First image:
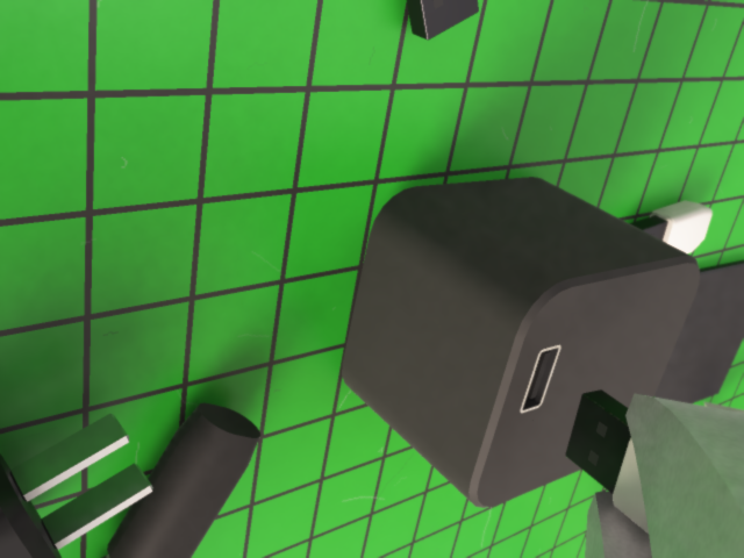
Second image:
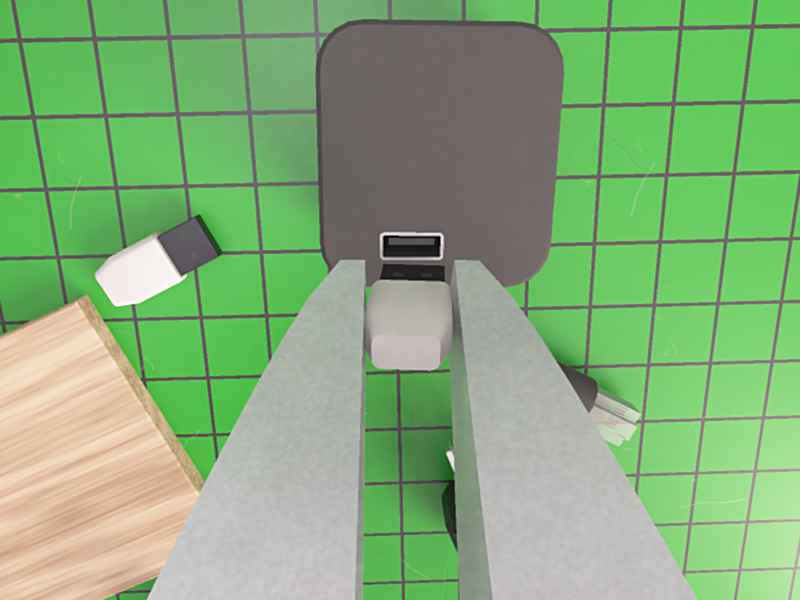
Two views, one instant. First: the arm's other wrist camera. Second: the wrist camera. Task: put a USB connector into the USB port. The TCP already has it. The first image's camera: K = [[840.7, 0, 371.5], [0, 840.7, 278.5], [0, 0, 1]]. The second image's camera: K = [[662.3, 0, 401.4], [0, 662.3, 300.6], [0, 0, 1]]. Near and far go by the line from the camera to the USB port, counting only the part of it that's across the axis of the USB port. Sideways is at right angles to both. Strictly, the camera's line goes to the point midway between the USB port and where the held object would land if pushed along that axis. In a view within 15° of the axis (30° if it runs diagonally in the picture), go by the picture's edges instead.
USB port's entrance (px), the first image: x=540, y=379
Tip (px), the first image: x=582, y=422
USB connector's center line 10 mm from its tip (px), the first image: x=627, y=456
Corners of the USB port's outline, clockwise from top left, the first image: x=541, y=352, x=559, y=347, x=539, y=404, x=521, y=410
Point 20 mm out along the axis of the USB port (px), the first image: x=631, y=446
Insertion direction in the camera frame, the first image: [-0.59, -0.45, 0.67]
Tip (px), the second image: x=413, y=274
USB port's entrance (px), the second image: x=411, y=246
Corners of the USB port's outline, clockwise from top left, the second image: x=382, y=235, x=441, y=235, x=440, y=257, x=382, y=257
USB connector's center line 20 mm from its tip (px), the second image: x=409, y=319
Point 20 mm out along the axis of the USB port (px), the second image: x=416, y=269
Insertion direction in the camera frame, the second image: [-0.03, -0.29, 0.96]
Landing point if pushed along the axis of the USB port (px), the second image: x=411, y=260
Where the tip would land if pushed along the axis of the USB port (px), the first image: x=528, y=382
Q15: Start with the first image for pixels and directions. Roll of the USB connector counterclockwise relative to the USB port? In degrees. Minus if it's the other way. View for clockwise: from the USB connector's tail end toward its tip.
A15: 0
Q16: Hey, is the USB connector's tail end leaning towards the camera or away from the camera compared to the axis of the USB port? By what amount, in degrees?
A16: 8° towards
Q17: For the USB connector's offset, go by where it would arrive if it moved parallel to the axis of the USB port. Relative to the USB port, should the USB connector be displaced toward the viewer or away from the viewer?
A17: Away from the viewer
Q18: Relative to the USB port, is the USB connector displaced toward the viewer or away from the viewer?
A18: Toward the viewer
